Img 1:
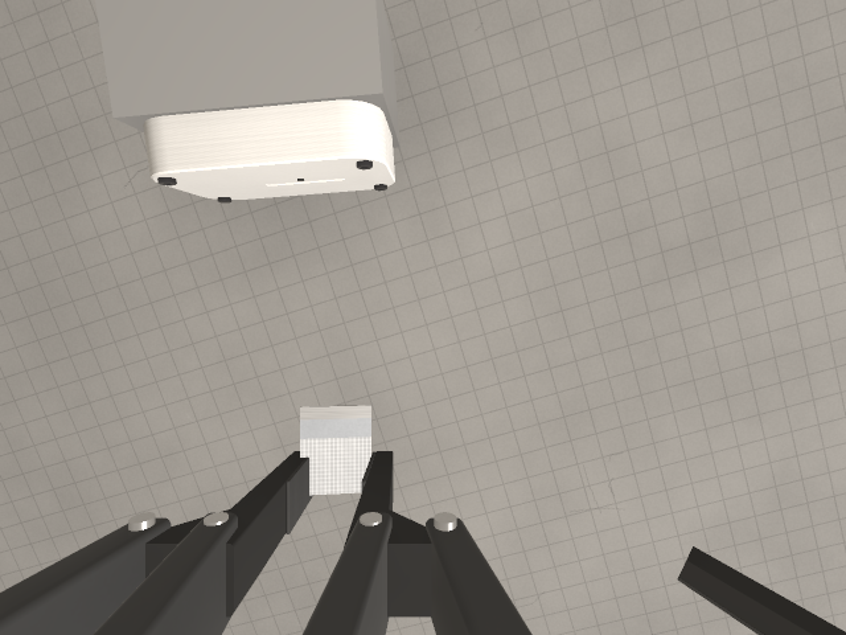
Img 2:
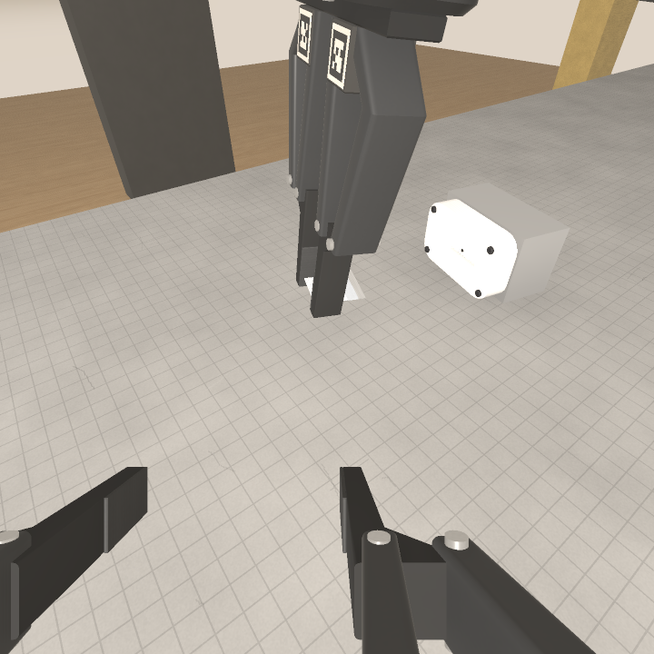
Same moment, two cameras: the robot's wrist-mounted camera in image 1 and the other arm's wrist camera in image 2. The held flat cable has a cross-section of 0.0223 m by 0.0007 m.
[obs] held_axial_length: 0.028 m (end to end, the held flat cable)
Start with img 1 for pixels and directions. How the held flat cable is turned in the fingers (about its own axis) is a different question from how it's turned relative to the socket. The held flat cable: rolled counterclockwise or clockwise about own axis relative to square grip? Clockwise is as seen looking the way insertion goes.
Clockwise
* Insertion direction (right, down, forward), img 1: [-0.07, -0.99, -0.12]
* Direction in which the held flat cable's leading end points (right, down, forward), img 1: [0.00, -1.00, 0.00]
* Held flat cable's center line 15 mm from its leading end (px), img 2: [331, 286]
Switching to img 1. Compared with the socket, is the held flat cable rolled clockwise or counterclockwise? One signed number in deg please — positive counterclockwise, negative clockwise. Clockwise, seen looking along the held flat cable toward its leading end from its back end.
-9
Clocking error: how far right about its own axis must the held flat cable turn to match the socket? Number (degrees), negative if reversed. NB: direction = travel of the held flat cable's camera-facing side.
-9
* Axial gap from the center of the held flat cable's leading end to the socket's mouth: 69.6 mm
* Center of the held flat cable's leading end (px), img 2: [357, 283]
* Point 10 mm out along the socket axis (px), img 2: [446, 260]
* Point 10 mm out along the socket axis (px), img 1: [308, 216]
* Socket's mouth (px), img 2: [461, 256]
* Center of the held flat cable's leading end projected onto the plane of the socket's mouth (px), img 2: [465, 255]
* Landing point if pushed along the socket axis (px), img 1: [313, 179]
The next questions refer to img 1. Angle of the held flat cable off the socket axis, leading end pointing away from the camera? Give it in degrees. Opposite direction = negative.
+6
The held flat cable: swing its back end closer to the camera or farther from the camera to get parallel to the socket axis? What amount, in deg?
6 degrees farther
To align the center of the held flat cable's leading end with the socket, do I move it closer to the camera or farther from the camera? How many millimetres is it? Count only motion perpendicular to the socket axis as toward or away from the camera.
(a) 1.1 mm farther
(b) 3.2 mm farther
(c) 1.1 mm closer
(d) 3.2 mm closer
b
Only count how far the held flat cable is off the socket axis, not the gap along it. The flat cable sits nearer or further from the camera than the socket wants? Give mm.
Nearer, 3.2 mm.
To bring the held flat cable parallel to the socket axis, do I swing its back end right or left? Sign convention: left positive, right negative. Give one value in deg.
-5
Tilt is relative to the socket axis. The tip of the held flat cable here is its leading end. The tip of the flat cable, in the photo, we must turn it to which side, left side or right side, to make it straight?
left
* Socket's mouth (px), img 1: [305, 182]
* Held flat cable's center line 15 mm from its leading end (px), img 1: [336, 453]
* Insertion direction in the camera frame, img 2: [0.92, -0.26, 0.28]
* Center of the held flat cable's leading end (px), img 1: [336, 406]
